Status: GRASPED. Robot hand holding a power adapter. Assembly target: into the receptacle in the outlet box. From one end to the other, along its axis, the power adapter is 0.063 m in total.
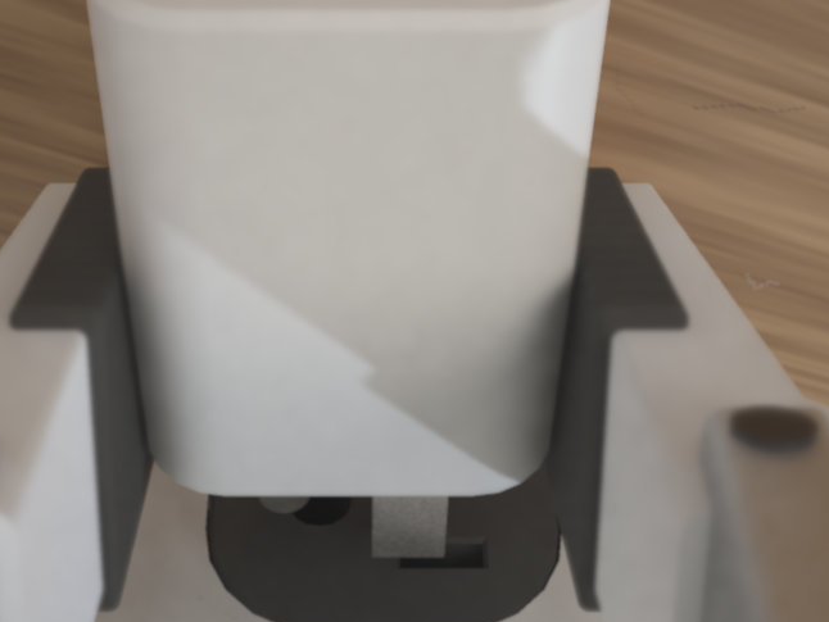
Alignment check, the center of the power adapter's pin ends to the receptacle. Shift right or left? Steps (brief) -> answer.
Leading end at [349, 495], receptacle at [383, 496]
Gap along the axis ≈ 2.0 mm
Pushed straight in, it lands at [349, 509]
Its miss has a component of 33.6 px left
Scale that way ≈ 10.89 px/mm
Offset = 33.6 / 10.89 = 3.1 mm
=> right
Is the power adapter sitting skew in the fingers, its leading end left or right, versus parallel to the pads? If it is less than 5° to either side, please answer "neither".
neither
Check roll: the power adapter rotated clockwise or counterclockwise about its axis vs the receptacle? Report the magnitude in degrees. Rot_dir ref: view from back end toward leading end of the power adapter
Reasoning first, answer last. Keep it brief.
Across its leading end, its midline runs from [259, 495] to [439, 495]
Matched to the receptacle, that would run from [259, 495] to [439, 495]
So it's rolled about 0°
=> 0°
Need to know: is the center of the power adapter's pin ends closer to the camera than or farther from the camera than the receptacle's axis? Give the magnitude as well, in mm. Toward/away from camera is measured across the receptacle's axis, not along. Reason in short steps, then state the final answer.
Leading end at [349, 495], receptacle at [383, 496]
Gap along the axis ≈ 2.0 mm
Pushed straight in, it lands at [349, 509]
Its miss has a component of 12.9 px closer to the camera
Scale that way ≈ 8.63 px/mm
Offset = 12.9 / 8.63 = 1.5 mm
=> closer, 1.5 mm
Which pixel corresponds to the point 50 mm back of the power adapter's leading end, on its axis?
[348, 45]
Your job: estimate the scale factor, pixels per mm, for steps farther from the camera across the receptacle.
8.6
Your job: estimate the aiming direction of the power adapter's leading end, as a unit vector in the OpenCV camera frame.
[0.00, 0.69, 0.72]
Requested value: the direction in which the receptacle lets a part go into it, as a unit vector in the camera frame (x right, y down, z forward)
[0.00, 0.69, 0.72]
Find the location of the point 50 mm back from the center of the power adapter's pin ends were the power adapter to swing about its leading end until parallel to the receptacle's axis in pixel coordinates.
[349, 44]
